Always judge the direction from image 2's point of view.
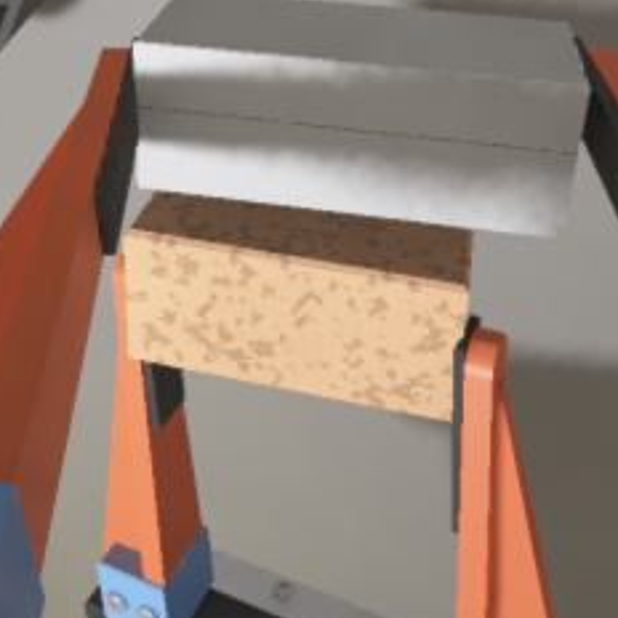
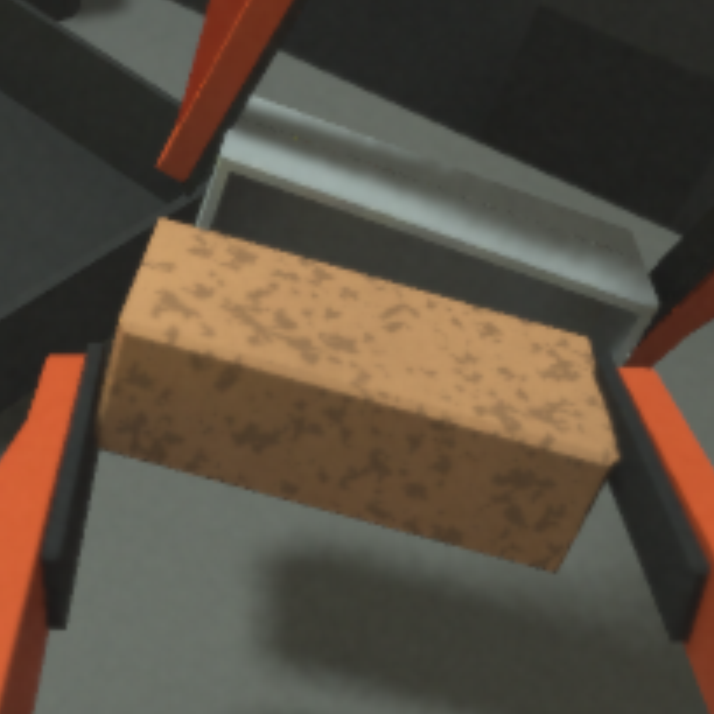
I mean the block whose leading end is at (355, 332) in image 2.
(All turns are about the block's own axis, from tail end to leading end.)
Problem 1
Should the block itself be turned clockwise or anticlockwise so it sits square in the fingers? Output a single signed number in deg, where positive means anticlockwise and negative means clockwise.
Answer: 13
